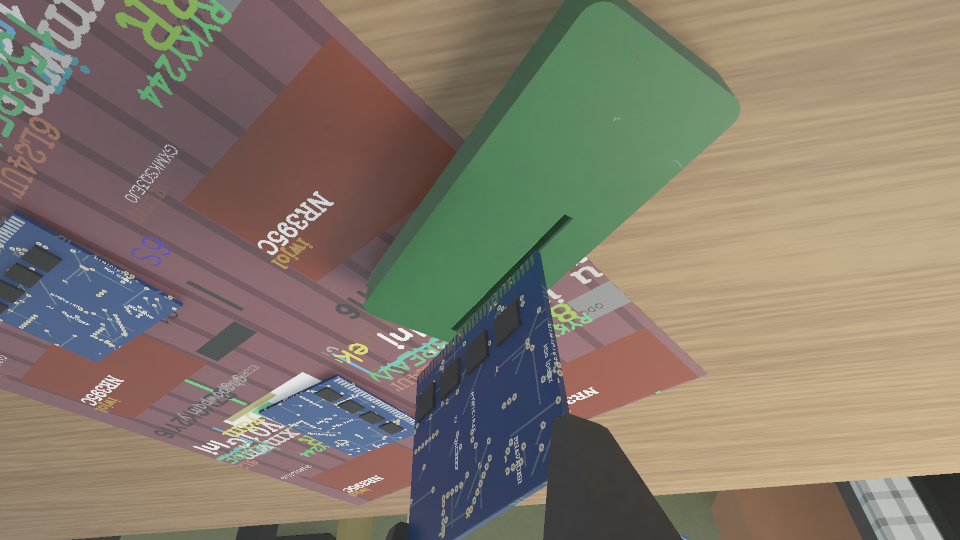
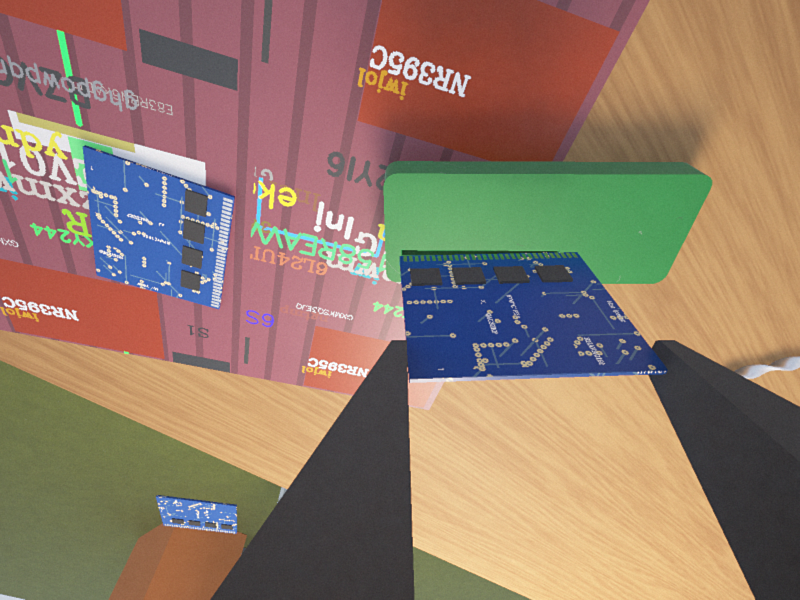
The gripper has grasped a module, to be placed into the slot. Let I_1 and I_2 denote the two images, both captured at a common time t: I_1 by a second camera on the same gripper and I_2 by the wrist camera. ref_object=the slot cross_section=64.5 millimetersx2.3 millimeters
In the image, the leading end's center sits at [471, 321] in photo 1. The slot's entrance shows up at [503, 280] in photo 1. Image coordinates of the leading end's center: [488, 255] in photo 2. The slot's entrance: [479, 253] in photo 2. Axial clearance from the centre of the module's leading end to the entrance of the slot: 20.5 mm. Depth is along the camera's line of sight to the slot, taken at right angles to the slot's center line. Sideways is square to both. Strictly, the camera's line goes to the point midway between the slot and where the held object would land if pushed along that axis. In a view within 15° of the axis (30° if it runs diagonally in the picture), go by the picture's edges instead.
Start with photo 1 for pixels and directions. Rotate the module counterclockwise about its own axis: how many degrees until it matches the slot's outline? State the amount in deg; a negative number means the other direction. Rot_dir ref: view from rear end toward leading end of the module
0
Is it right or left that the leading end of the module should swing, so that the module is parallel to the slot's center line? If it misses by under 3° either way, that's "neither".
neither
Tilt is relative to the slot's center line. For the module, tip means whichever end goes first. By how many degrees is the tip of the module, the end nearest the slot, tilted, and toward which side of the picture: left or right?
2° to the left
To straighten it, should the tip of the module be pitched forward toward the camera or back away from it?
The tip should be pitched forward toward the camera.
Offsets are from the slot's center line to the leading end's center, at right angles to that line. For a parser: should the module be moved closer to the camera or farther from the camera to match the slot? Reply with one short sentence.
It should be moved farther from the camera.
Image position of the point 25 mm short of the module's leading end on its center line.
[474, 396]
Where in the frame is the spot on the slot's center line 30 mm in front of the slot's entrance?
[508, 358]
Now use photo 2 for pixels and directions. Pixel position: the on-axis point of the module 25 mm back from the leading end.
[506, 298]
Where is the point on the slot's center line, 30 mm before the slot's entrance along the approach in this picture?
[492, 297]
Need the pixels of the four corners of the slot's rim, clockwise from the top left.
[403, 250], [556, 251], [555, 256], [403, 255]
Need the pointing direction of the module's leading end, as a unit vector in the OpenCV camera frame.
[-0.04, -0.61, 0.79]
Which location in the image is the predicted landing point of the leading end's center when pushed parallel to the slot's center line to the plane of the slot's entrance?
[479, 228]
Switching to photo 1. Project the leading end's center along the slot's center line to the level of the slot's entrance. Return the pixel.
[471, 270]
